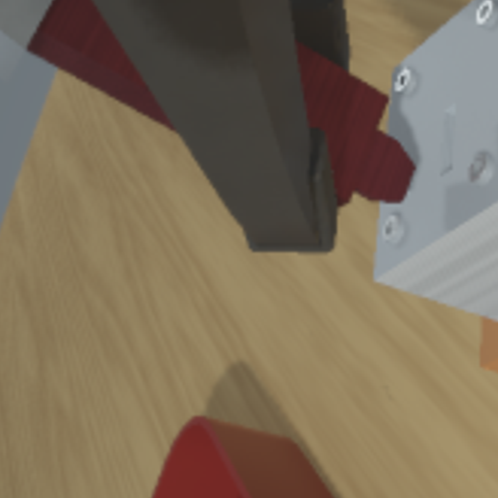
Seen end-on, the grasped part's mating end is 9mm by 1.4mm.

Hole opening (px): [448, 139]
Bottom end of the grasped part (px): [408, 184]
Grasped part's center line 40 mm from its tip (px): [137, 29]
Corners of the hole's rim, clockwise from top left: [444, 111], [455, 102], [451, 168], [440, 176]
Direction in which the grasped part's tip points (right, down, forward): [0.80, 0.44, 0.40]
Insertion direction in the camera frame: [0.83, 0.28, 0.48]
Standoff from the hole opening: 3.3 mm
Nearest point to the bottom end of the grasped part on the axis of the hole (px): [427, 130]
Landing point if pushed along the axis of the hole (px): [430, 192]
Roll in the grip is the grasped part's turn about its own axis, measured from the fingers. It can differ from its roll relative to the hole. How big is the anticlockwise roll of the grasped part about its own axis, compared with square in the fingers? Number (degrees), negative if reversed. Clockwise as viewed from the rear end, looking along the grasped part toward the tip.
-12
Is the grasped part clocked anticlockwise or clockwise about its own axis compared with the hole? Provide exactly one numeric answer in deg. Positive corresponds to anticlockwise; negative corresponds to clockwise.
-8
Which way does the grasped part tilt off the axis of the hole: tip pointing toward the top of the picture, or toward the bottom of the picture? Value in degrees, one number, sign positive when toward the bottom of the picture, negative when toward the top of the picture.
+9
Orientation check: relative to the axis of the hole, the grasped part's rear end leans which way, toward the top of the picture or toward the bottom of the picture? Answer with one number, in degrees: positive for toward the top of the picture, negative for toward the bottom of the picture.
+9
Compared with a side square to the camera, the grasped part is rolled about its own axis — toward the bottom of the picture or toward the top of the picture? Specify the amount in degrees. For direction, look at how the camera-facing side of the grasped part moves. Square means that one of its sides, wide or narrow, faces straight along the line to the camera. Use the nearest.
Up, 29°
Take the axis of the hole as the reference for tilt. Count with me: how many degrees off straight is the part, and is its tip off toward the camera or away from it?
6 degrees, toward the camera.
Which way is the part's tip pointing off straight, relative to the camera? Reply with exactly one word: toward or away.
toward
